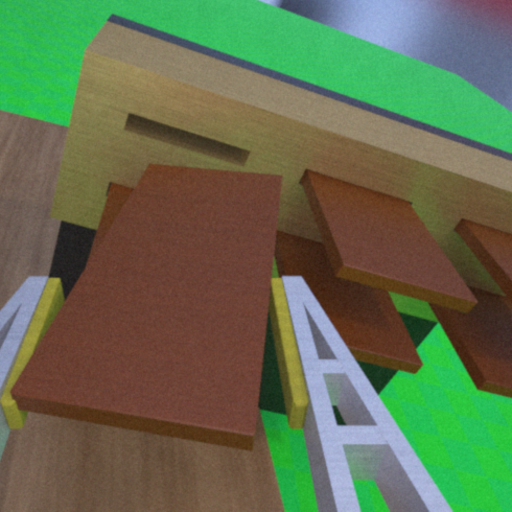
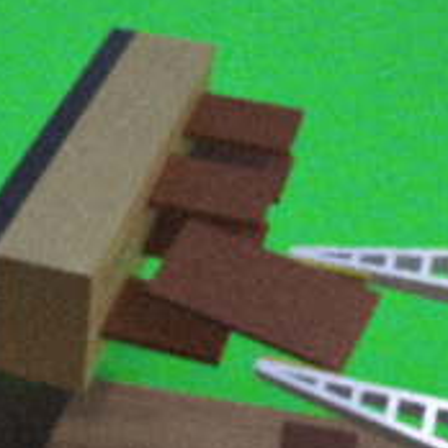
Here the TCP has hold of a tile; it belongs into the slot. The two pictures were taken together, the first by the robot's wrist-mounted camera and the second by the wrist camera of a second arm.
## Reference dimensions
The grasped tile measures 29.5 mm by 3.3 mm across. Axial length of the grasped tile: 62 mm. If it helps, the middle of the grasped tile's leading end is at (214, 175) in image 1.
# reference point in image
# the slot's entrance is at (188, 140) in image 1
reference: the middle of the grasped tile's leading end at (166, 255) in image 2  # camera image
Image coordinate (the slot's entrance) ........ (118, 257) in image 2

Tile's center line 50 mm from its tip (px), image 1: (155, 343)

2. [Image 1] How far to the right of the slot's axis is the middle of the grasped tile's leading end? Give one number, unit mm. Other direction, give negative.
6.0

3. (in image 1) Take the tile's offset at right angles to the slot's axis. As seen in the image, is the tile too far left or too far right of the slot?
Too far right
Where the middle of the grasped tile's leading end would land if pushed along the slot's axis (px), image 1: (213, 149)

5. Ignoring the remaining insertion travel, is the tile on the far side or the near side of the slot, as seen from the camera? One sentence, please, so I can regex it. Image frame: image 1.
It is on the far side.

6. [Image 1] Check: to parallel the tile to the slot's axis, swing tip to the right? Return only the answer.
No

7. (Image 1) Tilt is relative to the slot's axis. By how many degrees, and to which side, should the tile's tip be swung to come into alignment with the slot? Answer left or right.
11 degrees, left

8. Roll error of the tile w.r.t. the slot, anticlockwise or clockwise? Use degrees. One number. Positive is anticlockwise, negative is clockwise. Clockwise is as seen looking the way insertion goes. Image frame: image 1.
19

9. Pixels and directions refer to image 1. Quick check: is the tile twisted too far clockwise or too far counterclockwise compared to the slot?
counterclockwise
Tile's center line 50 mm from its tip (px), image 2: (321, 318)
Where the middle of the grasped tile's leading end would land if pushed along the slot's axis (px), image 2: (124, 246)
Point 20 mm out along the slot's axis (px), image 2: (182, 272)
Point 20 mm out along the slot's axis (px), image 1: (186, 180)

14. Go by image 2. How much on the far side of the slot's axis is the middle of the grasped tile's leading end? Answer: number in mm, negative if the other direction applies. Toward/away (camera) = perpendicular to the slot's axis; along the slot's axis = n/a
5.4

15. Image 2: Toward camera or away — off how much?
5.4 mm away from the camera.

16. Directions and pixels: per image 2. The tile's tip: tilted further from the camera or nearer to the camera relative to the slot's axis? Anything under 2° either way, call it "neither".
Further

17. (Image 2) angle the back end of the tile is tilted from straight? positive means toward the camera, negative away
+6°
